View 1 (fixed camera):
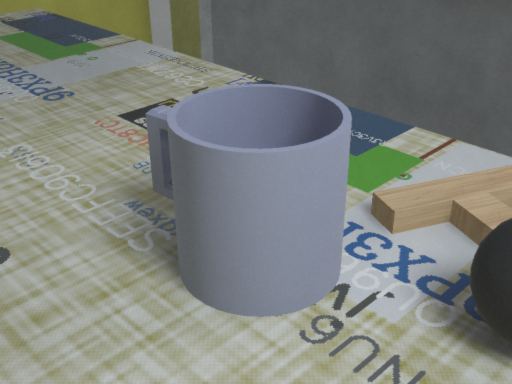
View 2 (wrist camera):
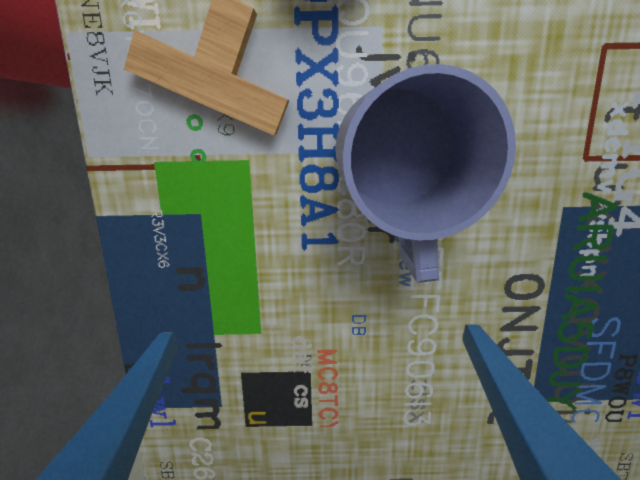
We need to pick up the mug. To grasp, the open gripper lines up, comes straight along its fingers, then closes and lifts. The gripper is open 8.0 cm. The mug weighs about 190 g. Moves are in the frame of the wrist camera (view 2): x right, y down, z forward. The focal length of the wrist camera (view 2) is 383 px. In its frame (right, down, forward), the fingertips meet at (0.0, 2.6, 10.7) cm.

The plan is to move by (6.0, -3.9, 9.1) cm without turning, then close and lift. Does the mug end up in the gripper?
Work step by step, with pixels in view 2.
Open fingertips: (358, 217) and (513, 213)
Their height above the table: 5.8 cm
Way in: clear.
The fingers overlap it by 2.0 cm from their tips.
Width at the pads: 1.1 cm
Once gripped, the pads press on it head-on.
Weight: about 190 g
Center of mass: (407, 162)
The pads can hold that.
Answer: Yes
